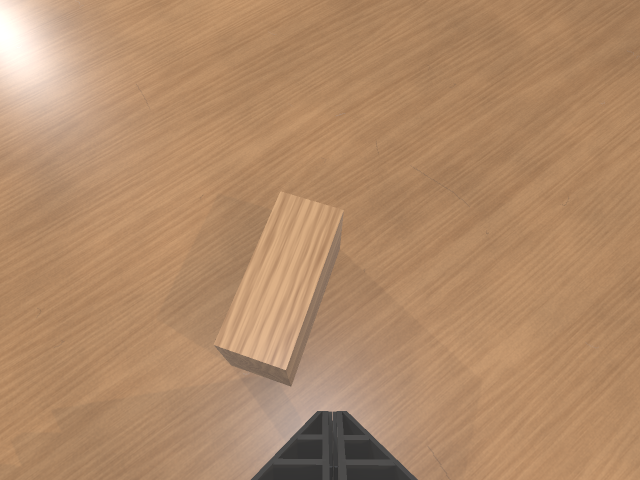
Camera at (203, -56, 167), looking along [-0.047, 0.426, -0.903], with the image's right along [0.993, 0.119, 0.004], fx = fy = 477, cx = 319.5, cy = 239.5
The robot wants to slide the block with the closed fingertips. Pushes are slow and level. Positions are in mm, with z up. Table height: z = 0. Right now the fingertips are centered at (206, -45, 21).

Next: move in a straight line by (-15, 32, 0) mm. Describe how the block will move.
It slides, and turns clockwise by about 20° (seen from above).

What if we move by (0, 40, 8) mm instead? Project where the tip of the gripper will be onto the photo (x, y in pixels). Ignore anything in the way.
(346, 285)

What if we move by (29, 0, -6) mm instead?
(428, 440)

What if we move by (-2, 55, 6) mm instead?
(345, 243)
